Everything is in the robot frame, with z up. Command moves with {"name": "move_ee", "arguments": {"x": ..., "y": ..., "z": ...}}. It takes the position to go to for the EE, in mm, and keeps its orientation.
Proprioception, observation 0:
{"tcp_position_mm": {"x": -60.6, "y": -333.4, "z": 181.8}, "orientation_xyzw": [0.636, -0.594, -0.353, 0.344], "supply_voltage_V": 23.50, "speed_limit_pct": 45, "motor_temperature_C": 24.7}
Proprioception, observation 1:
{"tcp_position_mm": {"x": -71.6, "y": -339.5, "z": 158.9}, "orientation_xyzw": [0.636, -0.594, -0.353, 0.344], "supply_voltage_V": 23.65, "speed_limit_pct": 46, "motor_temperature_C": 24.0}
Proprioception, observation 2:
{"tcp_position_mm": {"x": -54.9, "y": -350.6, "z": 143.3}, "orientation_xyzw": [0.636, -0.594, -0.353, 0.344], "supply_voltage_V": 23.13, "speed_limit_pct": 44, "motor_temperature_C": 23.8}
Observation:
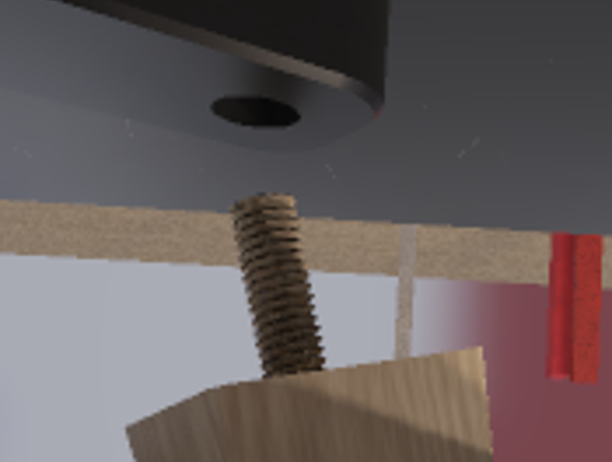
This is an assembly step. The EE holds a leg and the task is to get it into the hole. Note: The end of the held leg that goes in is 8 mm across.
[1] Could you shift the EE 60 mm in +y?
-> {"name": "move_ee", "arguments": {"x": -54.9, "y": -290.6, "z": 143.3}}
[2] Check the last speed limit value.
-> 44%
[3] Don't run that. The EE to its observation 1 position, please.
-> {"name": "move_ee", "arguments": {"x": -71.6, "y": -339.5, "z": 158.9}}
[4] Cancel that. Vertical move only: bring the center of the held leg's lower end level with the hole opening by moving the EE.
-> {"name": "move_ee", "arguments": {"x": -54.9, "y": -350.6, "z": 137.1}}
